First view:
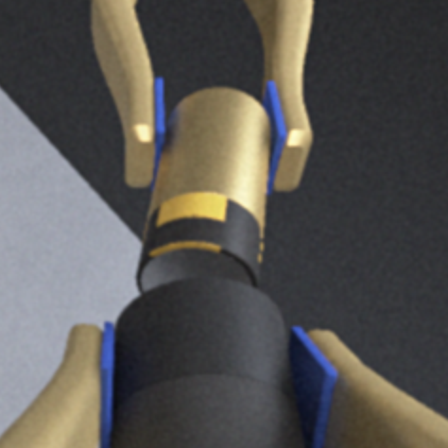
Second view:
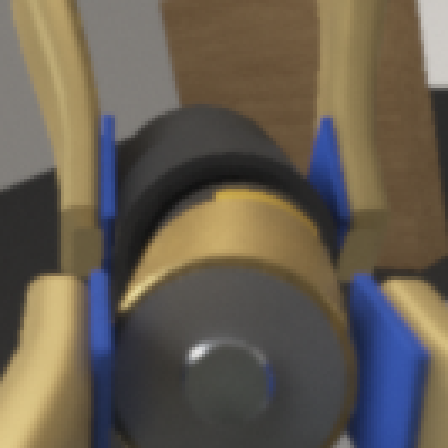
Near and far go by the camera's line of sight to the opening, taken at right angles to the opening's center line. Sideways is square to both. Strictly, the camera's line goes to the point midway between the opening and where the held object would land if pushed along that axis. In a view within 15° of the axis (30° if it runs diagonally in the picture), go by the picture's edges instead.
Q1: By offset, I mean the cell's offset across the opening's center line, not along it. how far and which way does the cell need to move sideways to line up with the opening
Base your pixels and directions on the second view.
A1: 0.9 mm left
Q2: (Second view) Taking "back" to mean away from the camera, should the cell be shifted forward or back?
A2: back
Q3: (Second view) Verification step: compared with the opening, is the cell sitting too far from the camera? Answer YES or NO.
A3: NO
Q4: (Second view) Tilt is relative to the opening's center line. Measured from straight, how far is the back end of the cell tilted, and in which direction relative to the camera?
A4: 8°, toward the camera
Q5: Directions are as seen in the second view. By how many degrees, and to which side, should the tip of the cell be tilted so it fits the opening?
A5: 6° to the left
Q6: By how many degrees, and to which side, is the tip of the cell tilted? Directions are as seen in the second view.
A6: 6° to the right
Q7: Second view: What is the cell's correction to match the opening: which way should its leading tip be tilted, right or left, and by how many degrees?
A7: Left, 6 degrees
